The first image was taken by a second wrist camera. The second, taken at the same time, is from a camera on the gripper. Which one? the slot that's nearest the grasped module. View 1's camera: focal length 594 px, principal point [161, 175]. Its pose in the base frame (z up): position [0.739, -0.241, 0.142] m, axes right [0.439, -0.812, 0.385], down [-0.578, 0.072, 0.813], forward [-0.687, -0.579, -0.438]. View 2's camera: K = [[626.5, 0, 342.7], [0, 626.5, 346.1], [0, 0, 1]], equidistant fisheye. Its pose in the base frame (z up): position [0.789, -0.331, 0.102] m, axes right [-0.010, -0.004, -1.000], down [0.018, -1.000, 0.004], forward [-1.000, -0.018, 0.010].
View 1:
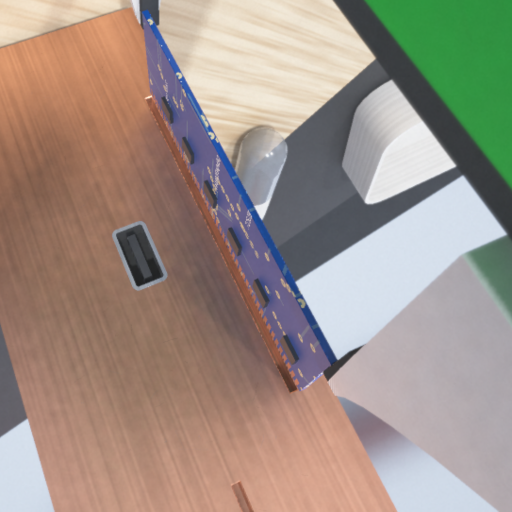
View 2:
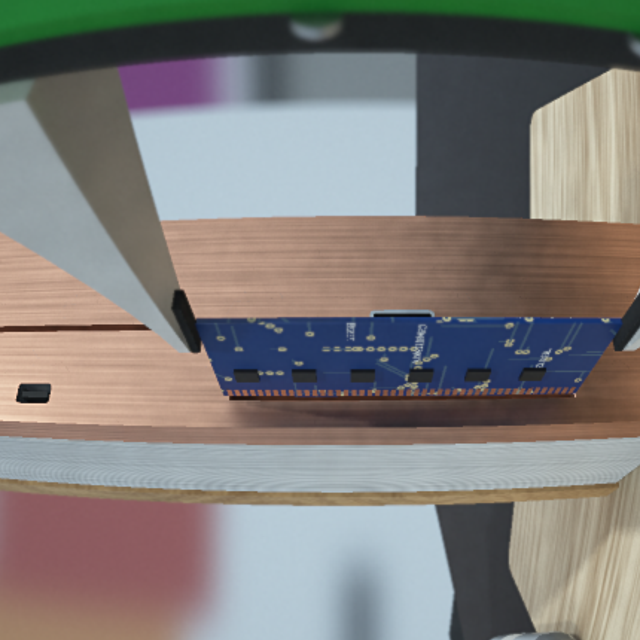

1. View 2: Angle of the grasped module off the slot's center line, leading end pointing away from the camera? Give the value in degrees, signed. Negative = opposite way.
-2
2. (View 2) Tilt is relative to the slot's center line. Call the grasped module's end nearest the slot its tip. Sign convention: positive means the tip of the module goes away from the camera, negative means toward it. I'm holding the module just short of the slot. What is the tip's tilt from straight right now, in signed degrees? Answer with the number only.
-2
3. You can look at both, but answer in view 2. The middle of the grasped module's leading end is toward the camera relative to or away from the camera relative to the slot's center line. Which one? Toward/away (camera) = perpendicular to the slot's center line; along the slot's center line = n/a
toward
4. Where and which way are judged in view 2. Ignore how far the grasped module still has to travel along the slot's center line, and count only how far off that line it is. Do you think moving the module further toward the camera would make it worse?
Yes
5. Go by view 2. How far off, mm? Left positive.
0.8 mm
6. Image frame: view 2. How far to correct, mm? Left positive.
-0.8 mm
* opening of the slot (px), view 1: [212, 225]
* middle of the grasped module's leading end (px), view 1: [218, 222]
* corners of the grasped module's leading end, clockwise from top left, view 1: [153, 99], [158, 97], [300, 379], [294, 381]
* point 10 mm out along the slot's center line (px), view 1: [214, 210]
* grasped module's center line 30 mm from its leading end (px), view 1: [223, 170]
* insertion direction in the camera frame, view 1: [0.01, 0.47, 0.88]
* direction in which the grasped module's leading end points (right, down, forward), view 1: [0.04, 0.46, 0.89]
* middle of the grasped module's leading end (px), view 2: [403, 393]
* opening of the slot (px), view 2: [406, 396]
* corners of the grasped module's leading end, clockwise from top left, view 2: [233, 390], [566, 388], [567, 393], [232, 396]
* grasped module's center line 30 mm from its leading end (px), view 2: [414, 333]
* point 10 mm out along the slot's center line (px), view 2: [409, 380]
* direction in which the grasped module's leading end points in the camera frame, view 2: [0.01, 0.50, 0.87]
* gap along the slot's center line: 3.9 mm
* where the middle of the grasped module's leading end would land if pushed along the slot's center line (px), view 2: [402, 399]
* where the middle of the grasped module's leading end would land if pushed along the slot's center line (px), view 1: [216, 227]
